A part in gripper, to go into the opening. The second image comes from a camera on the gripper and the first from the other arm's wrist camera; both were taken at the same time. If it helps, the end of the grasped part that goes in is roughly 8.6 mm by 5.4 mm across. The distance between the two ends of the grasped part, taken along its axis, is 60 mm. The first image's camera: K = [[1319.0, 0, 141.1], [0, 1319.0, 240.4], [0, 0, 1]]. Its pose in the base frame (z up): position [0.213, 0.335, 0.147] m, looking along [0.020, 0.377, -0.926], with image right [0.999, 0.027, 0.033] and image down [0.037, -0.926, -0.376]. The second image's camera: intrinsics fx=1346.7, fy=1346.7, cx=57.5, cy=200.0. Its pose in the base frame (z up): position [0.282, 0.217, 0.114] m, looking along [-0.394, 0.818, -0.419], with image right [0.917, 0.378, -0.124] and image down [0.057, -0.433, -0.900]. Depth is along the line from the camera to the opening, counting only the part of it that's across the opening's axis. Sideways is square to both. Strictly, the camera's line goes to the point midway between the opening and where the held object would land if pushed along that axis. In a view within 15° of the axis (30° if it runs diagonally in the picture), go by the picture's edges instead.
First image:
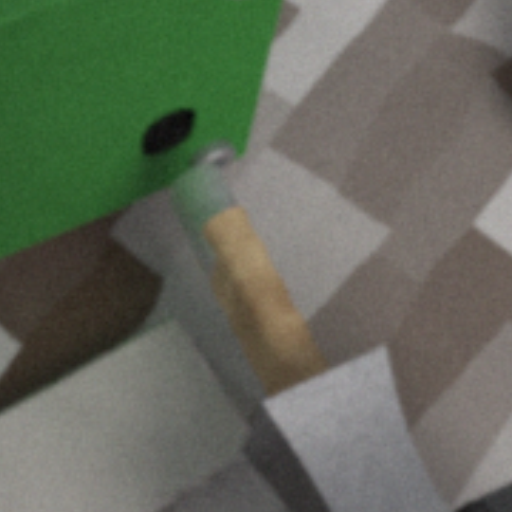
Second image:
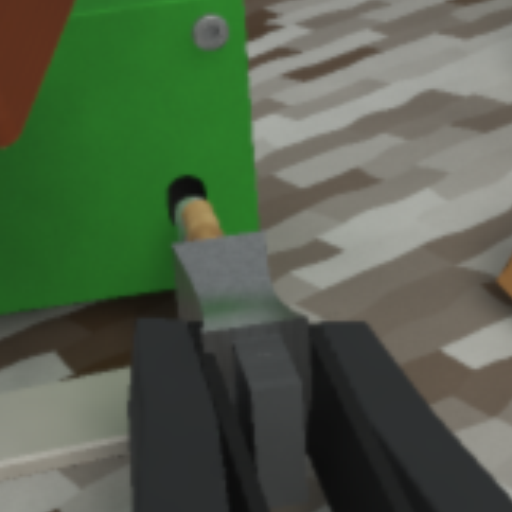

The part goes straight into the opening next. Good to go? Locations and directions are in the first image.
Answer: Yes. It's lined up and straight, so slide it straight in.
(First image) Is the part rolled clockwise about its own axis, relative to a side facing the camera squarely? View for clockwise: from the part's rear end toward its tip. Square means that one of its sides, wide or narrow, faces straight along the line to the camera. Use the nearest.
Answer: Yes
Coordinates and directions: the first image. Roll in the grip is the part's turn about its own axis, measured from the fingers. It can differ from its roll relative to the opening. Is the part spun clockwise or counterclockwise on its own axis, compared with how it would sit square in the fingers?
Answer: Counterclockwise
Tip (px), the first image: [192, 183]
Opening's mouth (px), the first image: [168, 132]
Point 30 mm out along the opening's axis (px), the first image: [301, 384]
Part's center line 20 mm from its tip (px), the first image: [281, 352]
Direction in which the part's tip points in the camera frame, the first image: [-0.43, -0.84, 0.33]
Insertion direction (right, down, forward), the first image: [-0.43, -0.84, 0.33]
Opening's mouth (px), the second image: [187, 202]
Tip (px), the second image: [192, 221]
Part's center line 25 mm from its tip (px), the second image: [223, 299]
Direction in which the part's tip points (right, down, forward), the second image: [-0.07, -0.41, 0.91]
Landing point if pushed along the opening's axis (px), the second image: [186, 204]
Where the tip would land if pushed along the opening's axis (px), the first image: [166, 134]
